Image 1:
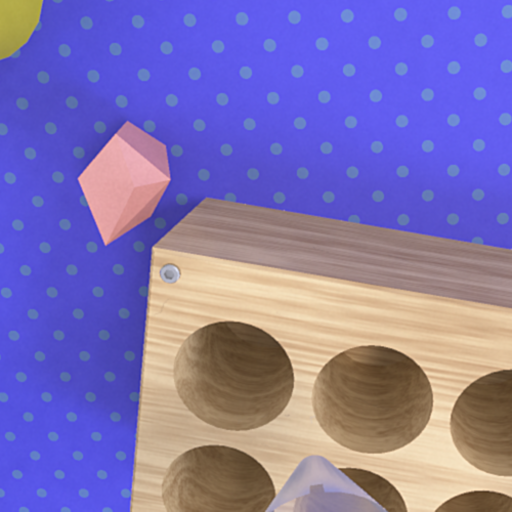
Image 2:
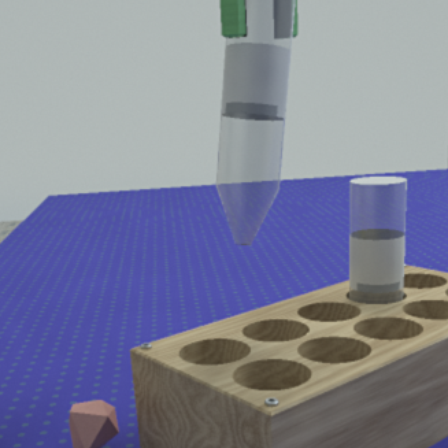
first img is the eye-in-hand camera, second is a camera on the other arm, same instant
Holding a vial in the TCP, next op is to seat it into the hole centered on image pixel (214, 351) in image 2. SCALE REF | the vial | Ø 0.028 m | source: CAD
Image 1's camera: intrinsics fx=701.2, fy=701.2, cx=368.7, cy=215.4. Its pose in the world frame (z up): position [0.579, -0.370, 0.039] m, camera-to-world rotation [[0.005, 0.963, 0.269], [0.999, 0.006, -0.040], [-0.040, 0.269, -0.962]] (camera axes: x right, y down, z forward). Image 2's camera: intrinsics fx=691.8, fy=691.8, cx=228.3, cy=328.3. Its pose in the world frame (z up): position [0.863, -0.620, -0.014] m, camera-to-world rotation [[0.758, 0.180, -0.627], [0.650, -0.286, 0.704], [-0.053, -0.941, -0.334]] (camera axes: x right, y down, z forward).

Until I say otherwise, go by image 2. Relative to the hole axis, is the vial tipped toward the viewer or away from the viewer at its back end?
away
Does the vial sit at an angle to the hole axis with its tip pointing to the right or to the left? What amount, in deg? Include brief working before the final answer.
Tip at [243, 244]
50 mm back along its center line: [252, 128]
If it were straight, that would be at [237, 128]
The difference has a component of 14.8 px to the right
At about 2.33 px/mm, that's 14.8 / 2.33 = 6.4 mm
Its back end leans asin(6.4 / 50) = 7° that way, so its tip points to the left
Answer: left, 7 deg
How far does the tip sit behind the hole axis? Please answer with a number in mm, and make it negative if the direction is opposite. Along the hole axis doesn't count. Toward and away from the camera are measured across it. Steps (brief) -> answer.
Image 2: tip at [243, 244], hole at [214, 351]
Image 1: tip at [313, 470], hole at [233, 377]
Let g be the gap along the axis, d the offset away from image 2's camera, and s the offset to the right in image 2
s ≈ 15.2 mm
In image 2 it looks 46.9 mm out along the axis: 0.93 g + 0.36 d - 0.01 s = 46.9
In image 1 it looks 10.3 mm out along the axis: 0.52 g - 0.79 d + 0.34 s = 10.3
Solving: g = 42.3 mm, d = 21.4 mm
Answer: 21.4
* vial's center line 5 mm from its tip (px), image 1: [315, 486]
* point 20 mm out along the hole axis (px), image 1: [214, 419]
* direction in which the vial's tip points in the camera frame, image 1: [-0.14, -0.27, 0.95]
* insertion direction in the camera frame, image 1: [0.04, -0.27, 0.96]
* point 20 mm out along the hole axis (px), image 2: [211, 307]
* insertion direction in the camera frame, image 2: [0.05, 0.94, 0.33]
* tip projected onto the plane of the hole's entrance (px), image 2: [247, 332]
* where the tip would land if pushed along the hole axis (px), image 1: [332, 369]
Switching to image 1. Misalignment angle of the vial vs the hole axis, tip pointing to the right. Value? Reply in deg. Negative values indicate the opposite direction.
-10
